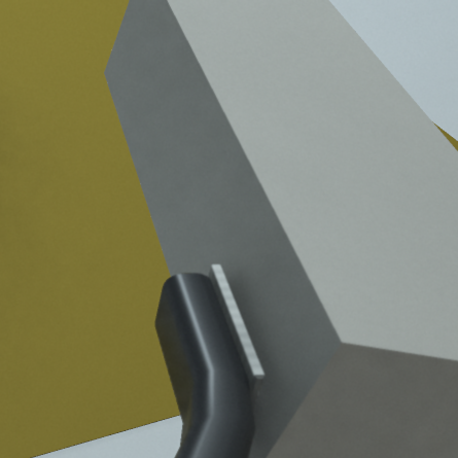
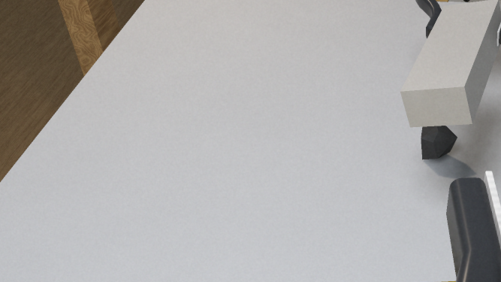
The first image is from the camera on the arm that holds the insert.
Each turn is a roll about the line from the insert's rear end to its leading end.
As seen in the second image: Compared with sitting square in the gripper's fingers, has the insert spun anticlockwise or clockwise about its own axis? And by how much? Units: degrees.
11° anticlockwise
